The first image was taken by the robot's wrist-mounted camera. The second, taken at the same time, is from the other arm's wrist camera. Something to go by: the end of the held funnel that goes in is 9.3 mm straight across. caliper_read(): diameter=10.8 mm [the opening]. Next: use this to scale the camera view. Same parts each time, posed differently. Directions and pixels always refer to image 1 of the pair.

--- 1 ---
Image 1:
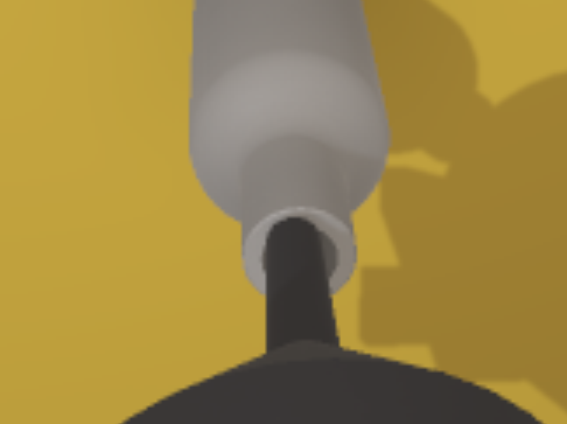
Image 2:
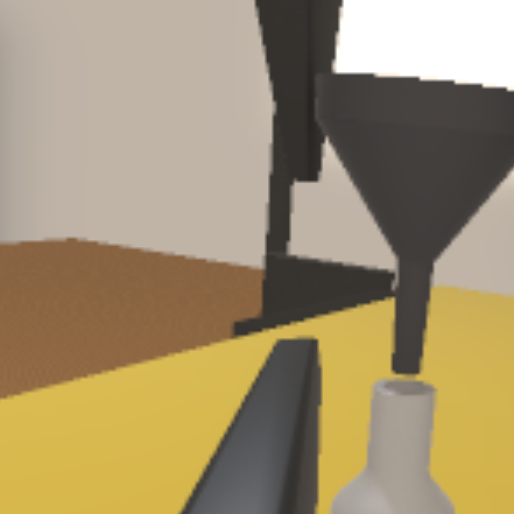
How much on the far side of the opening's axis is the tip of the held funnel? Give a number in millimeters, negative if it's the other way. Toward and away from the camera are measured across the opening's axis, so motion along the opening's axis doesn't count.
-4.8
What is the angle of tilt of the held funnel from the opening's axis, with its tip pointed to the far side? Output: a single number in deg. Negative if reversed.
0

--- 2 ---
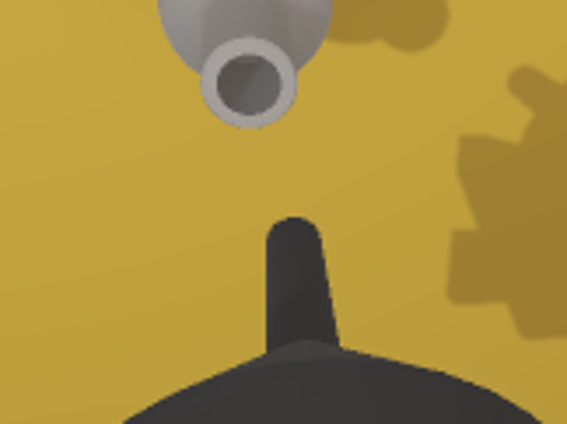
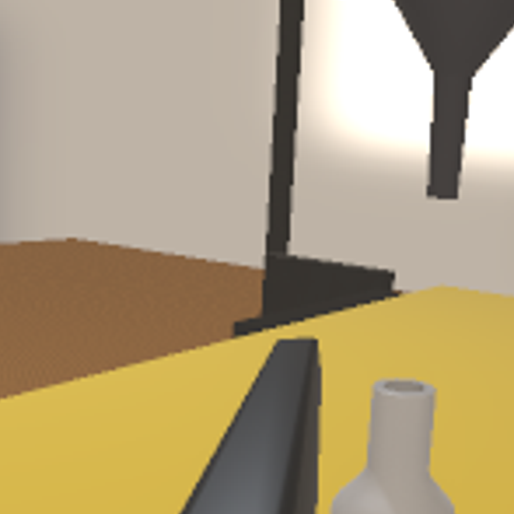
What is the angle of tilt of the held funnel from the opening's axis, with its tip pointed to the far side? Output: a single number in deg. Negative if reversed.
0

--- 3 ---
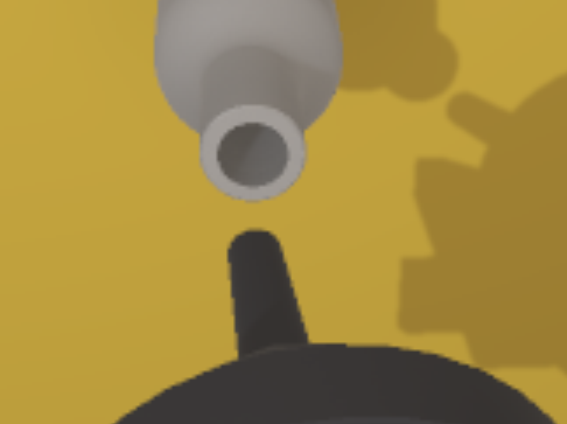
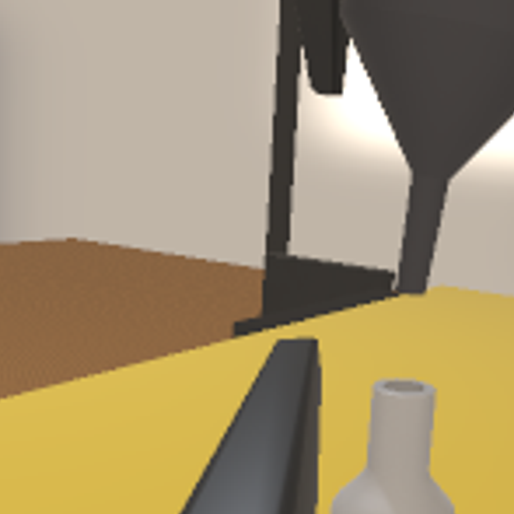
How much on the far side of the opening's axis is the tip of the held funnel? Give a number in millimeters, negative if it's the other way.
+1.6
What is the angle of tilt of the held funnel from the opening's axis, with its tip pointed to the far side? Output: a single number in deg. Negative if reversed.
+2

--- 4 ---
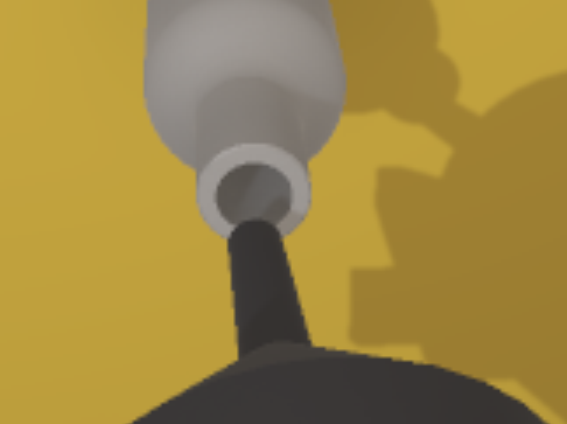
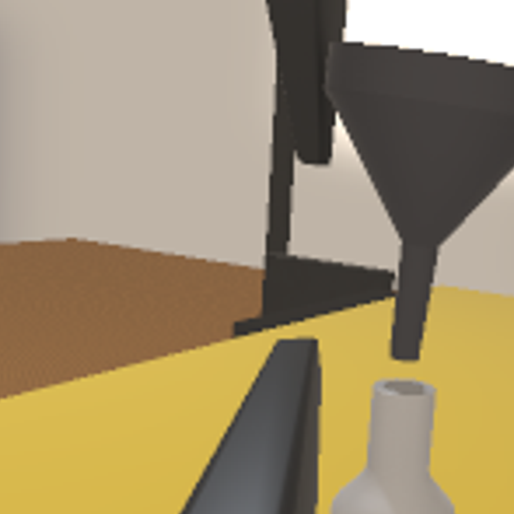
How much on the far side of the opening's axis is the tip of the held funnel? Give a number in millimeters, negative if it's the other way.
+2.4
